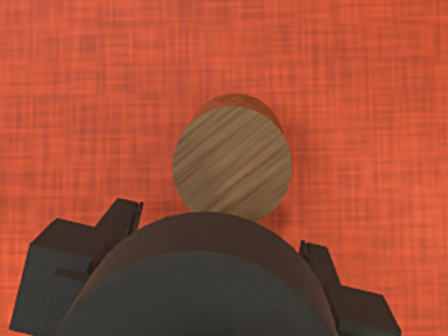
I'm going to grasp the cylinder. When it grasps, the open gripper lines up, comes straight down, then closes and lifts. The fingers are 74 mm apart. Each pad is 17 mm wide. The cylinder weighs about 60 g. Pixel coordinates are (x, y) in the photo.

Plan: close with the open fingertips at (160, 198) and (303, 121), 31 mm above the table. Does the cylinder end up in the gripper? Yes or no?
Yes
